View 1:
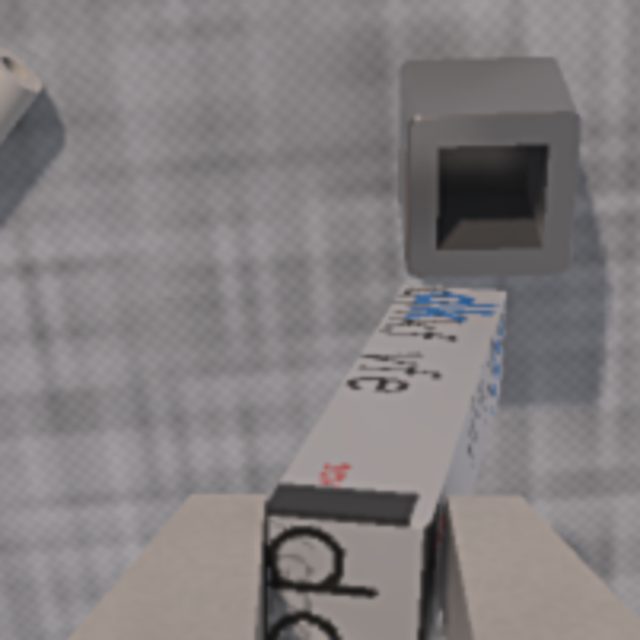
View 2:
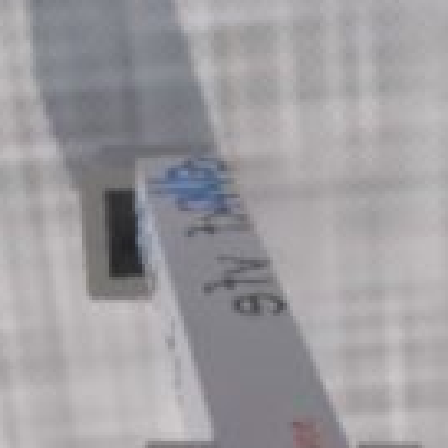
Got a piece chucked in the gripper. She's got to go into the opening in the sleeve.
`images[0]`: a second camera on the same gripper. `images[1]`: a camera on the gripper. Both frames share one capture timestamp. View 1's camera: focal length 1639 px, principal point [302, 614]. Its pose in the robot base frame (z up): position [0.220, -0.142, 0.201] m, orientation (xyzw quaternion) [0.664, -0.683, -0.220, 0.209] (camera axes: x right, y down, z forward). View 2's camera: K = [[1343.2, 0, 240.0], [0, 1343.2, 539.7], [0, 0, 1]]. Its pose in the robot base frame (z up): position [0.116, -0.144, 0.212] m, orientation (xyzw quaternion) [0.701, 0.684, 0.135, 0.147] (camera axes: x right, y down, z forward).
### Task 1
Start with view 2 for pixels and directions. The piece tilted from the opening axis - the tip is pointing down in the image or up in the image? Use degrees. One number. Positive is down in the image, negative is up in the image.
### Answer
-13

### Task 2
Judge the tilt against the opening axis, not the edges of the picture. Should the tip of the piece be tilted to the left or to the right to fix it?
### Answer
The tip should be tilted to the right.

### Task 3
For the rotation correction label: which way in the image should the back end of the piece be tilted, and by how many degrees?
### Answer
Left, 10°

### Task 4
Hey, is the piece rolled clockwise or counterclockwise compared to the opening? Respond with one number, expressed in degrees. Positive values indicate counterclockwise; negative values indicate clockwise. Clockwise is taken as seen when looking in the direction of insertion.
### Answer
-2

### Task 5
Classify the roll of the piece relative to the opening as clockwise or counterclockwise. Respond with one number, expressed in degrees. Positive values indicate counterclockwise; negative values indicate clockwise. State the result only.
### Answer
-2

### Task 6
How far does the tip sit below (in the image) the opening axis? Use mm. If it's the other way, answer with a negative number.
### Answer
-8.0

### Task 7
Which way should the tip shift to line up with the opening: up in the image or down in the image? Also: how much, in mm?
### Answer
Down, 8.0 mm
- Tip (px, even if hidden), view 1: [452, 338]
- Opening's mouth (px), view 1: [491, 198]
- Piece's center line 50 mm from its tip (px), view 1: [393, 477]
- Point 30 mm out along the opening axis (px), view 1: [518, 310]
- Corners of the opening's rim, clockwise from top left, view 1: [438, 147], [549, 144], [543, 248], [436, 251]
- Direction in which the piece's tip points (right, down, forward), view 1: [0.18, -0.38, 0.91]
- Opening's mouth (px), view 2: [150, 233]
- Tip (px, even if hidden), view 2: [180, 197]
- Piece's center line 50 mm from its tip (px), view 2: [245, 393]
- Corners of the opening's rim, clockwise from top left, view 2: [103, 189], [192, 187], [195, 275], [109, 277]
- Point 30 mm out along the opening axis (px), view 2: [132, 278]
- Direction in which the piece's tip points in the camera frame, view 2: [-0.16, -0.58, 0.80]
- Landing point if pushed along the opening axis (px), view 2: [187, 175]
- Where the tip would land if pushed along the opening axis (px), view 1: [441, 263]
